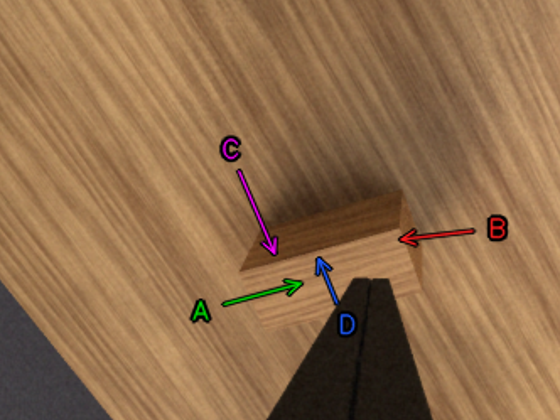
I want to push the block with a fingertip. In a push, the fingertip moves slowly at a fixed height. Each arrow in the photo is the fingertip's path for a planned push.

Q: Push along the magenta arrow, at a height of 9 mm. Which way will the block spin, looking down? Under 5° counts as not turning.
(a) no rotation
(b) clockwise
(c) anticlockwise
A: c

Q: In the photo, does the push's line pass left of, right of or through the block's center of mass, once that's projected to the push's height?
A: Left of it

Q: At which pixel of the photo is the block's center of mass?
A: (336, 258)

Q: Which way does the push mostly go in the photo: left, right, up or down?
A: down
